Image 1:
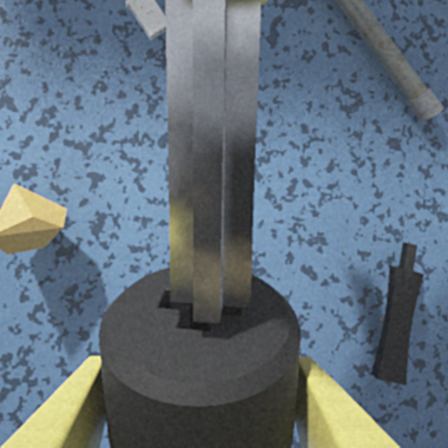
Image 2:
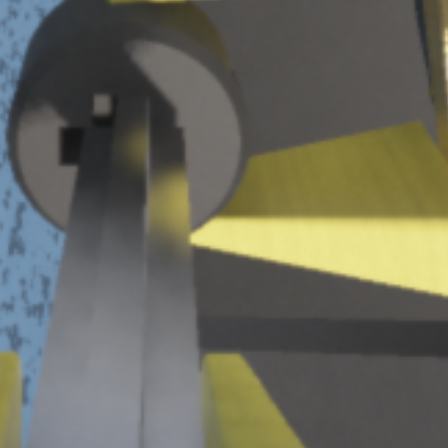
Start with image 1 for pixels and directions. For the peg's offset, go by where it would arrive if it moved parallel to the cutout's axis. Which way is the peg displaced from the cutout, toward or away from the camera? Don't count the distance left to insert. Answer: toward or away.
toward
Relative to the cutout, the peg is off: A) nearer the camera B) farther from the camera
A
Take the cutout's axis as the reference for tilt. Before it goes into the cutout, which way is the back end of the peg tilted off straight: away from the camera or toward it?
The back end is tilted 3° away from the camera.
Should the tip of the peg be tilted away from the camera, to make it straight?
Yes
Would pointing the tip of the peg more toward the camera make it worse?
Yes
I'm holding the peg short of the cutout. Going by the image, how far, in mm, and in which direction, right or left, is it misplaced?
1.9 mm, right
